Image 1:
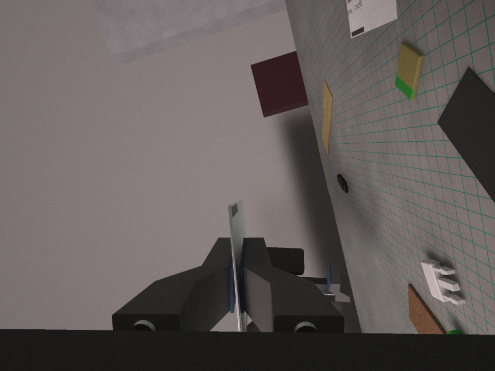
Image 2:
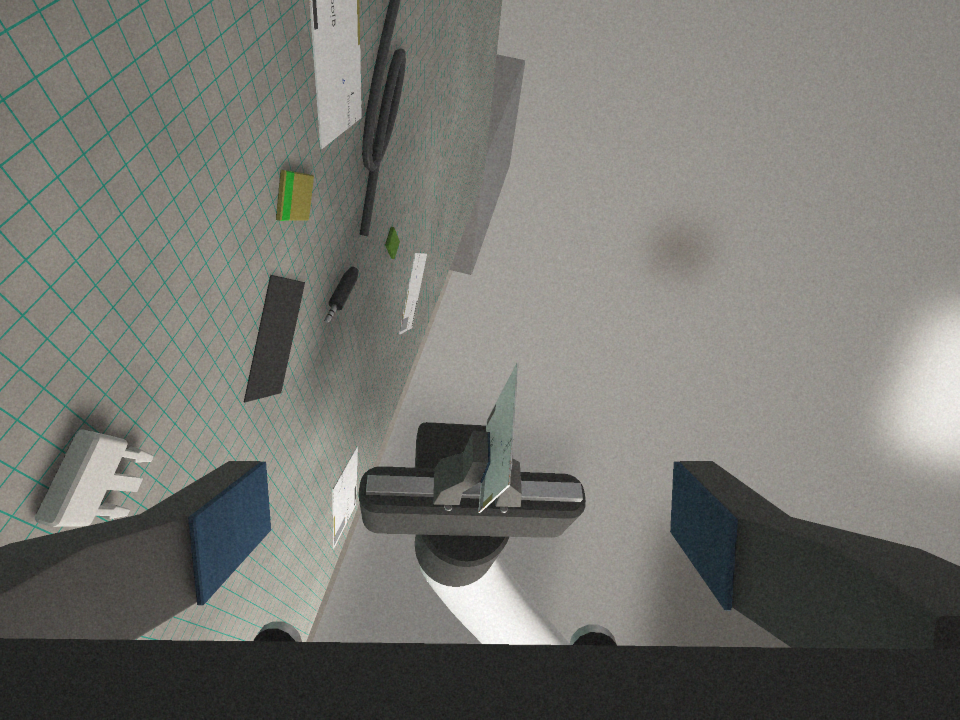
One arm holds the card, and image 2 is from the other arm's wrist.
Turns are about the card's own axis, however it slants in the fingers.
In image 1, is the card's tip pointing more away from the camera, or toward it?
Away
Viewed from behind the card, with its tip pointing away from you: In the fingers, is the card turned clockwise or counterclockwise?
Counterclockwise
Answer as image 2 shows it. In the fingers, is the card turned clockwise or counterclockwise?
Clockwise
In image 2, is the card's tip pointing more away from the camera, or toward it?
Toward
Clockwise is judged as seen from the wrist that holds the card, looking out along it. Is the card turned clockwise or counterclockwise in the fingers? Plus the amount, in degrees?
5 degrees counterclockwise
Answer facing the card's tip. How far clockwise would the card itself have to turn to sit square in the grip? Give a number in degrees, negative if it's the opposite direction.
-5
